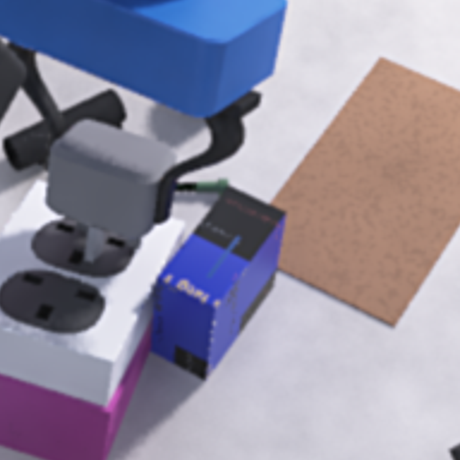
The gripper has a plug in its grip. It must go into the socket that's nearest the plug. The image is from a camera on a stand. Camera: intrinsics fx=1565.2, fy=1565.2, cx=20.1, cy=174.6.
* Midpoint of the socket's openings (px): [83, 247]
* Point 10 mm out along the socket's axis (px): [85, 227]
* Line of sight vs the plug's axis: 57°
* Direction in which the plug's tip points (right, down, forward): [-0.09, 0.85, 0.51]
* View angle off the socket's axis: 54°
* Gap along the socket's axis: 1.9 mm
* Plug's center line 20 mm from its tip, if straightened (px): [105, 207]

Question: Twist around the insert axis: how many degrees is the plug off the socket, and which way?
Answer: 6°, clockwise

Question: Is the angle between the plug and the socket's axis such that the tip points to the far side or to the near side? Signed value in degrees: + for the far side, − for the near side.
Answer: -3

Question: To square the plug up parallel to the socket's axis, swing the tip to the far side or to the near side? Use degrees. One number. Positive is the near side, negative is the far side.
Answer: -3
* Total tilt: 3°
